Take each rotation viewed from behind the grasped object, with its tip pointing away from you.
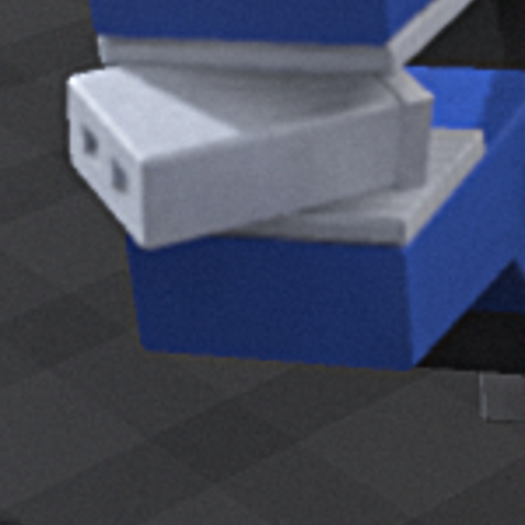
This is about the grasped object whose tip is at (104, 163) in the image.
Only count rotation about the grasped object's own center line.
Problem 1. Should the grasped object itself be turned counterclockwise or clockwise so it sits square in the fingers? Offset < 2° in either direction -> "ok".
clockwise
